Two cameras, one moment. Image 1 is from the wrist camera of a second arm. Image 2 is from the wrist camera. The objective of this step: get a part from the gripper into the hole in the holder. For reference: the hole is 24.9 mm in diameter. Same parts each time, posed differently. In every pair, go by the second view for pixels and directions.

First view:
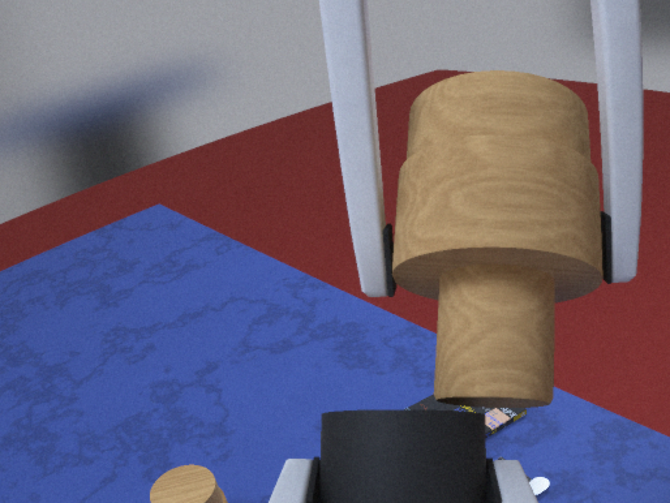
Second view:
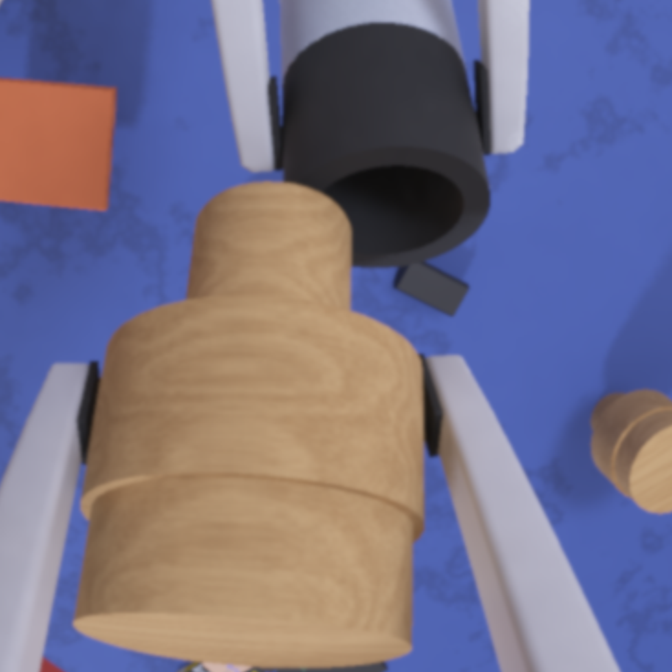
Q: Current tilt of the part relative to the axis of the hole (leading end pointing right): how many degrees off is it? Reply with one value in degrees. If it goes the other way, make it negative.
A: +3.3
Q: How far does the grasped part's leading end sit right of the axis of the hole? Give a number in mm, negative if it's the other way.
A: -18

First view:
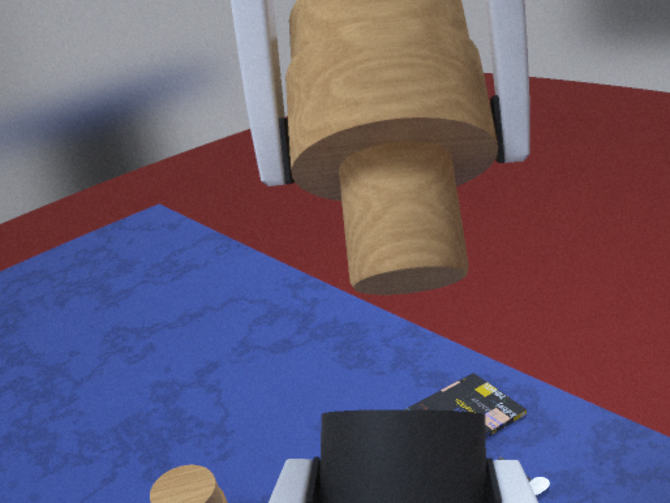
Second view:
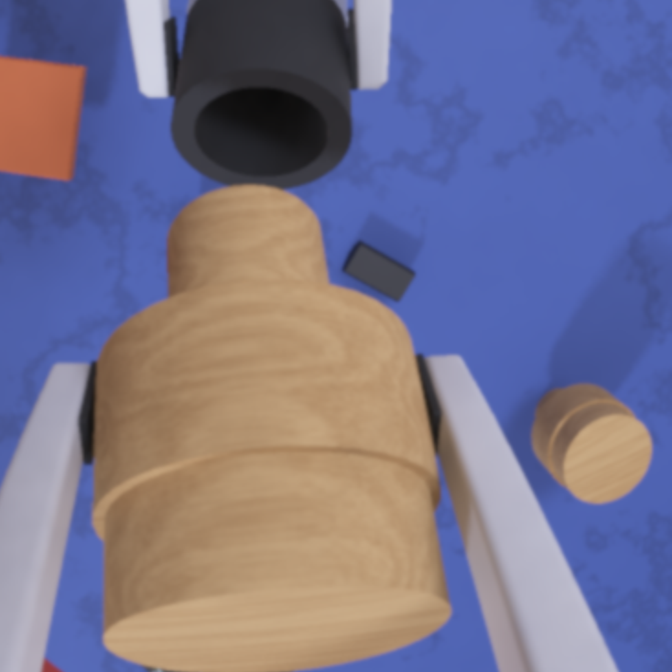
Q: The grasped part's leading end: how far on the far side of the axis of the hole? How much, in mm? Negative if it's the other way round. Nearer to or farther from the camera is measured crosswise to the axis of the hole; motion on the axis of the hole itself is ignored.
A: -6
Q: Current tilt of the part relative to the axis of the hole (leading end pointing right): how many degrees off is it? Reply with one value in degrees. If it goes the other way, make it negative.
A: -6.7
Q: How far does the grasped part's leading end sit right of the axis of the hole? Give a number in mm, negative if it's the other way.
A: -2

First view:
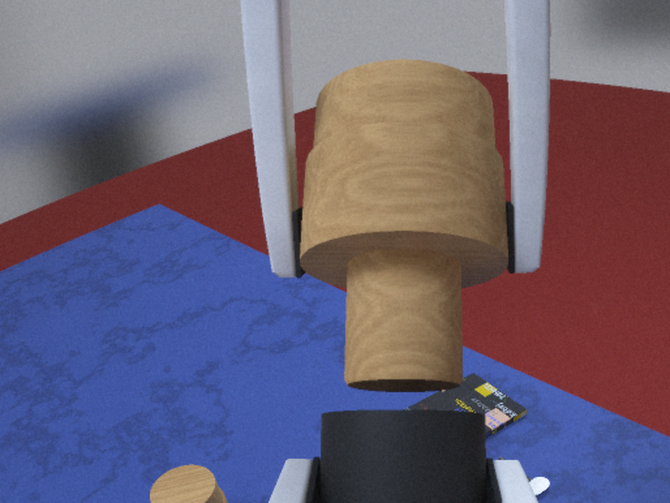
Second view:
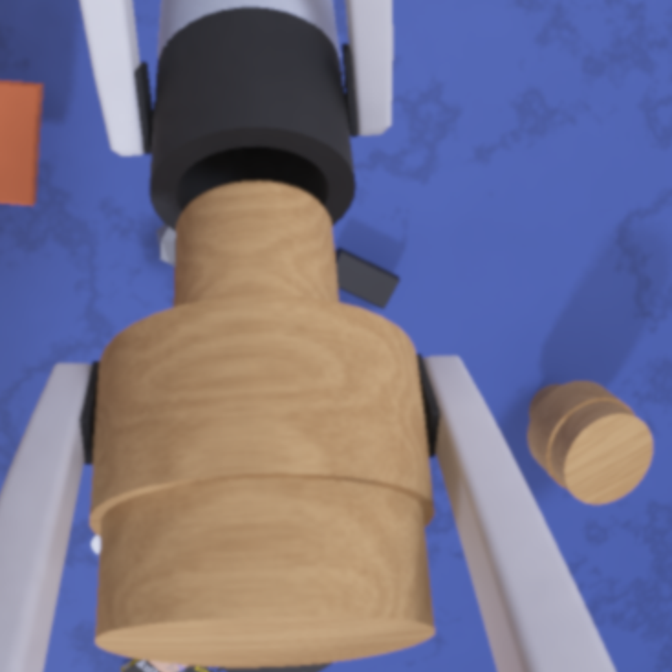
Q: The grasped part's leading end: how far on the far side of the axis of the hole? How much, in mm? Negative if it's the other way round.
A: 0
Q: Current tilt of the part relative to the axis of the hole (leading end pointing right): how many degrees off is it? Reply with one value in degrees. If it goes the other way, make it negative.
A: 0.0
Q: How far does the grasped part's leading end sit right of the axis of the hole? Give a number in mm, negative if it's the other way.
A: 0

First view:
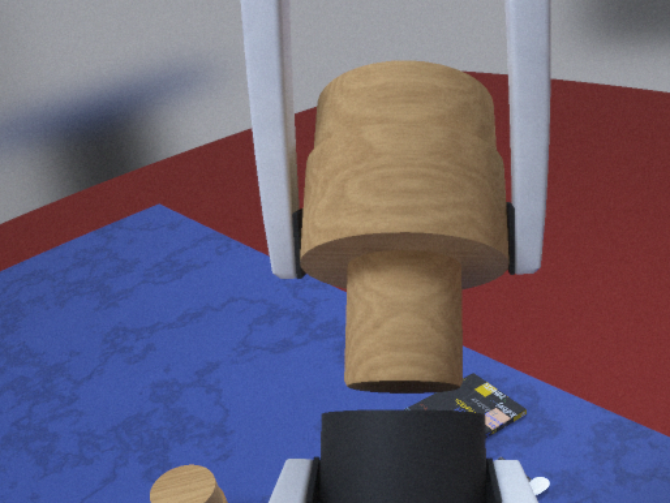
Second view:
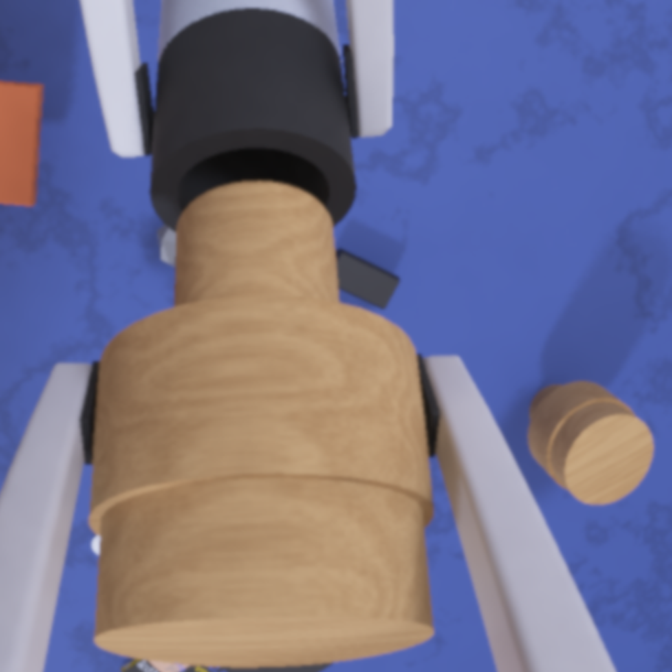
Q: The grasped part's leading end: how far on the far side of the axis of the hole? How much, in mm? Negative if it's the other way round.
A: 0
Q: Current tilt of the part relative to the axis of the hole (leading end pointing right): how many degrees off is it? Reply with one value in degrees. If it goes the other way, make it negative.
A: +0.2
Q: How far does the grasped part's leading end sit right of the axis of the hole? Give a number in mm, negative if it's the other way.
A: 0

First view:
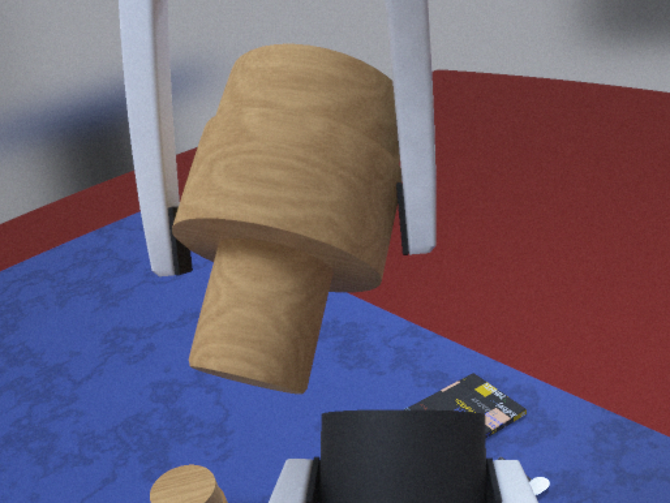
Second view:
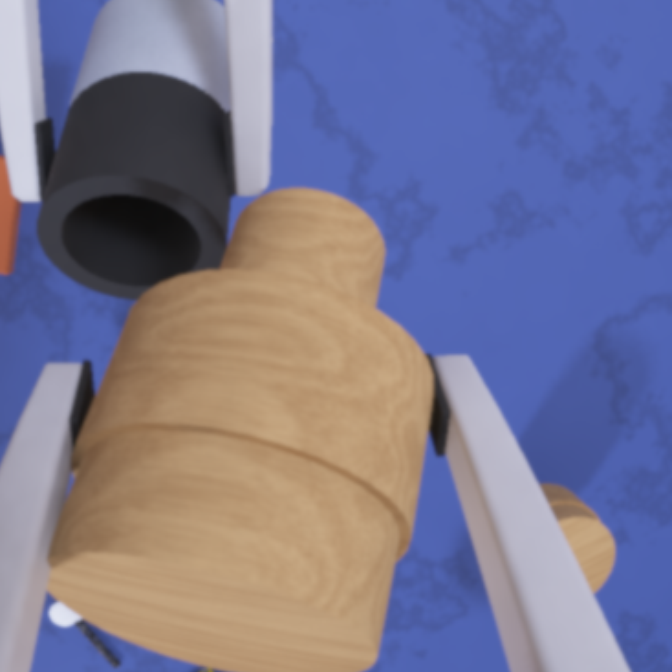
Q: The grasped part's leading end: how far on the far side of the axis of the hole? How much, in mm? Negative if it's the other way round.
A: -12
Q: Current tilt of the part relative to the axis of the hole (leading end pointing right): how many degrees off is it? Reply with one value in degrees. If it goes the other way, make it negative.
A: +10.7
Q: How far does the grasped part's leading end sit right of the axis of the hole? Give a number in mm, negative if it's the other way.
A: +30
